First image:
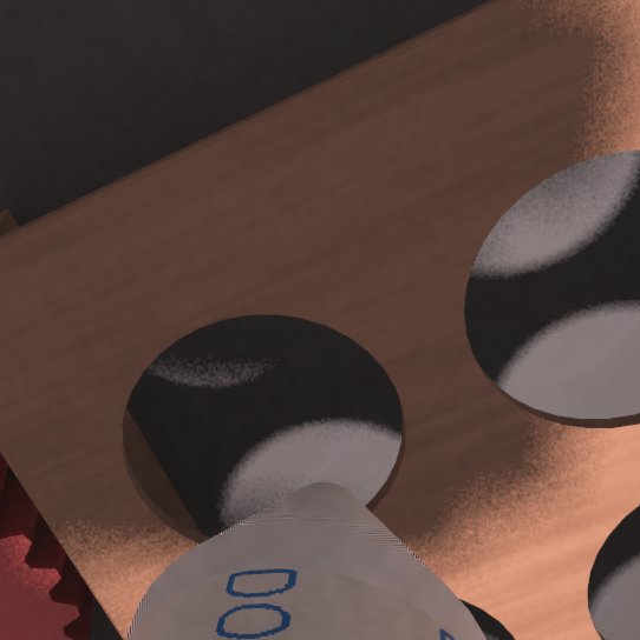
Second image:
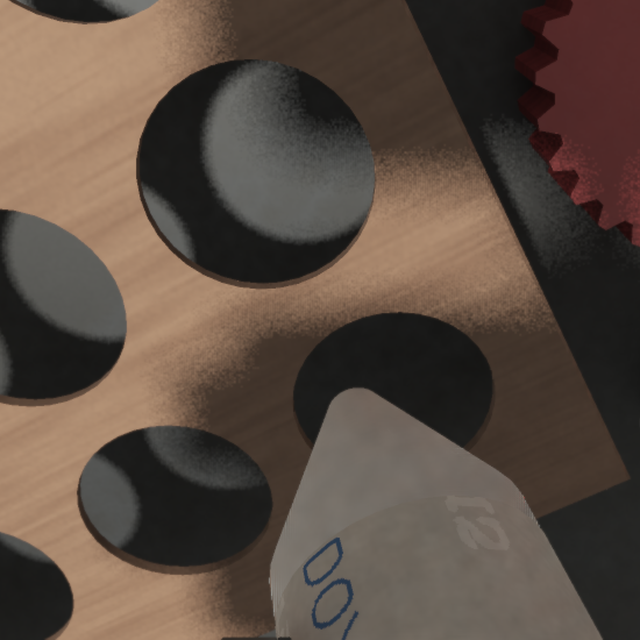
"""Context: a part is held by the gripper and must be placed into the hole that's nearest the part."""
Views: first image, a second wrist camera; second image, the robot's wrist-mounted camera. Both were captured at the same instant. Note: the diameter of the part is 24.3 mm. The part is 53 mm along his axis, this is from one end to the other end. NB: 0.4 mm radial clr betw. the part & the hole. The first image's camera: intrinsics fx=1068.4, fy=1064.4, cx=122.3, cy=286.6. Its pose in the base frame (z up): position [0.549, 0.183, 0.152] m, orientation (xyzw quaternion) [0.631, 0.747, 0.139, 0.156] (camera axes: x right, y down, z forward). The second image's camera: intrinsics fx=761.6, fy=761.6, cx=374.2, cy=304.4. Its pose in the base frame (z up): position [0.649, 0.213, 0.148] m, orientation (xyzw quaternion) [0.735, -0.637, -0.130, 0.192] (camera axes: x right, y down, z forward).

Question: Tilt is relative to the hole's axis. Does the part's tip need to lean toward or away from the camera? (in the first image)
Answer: It needs to lean toward the camera.

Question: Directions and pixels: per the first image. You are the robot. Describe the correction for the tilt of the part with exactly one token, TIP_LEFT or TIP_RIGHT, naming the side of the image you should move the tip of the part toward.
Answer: TIP_LEFT

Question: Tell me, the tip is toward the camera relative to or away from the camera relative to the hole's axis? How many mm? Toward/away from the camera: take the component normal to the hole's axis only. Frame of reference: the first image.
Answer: away, 4 mm

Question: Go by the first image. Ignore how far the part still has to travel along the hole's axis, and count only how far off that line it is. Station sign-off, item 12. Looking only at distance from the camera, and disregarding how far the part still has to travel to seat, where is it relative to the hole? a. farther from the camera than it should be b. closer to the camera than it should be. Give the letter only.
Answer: a
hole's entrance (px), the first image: [262, 441]
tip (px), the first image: [325, 513]
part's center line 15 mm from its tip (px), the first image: [312, 622]
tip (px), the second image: [354, 409]
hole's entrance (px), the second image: [394, 402]
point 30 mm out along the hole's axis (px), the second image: [420, 593]
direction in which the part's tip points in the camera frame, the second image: [-0.23, -0.50, 0.83]
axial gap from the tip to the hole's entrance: 6 mm
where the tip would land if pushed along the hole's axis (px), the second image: [352, 381]
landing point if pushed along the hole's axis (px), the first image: [317, 474]

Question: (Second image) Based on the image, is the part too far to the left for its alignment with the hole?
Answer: Yes

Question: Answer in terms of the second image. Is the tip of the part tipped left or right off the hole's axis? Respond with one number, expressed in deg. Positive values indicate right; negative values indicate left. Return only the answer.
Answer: -10

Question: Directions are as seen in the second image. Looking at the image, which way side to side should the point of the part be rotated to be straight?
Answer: Right
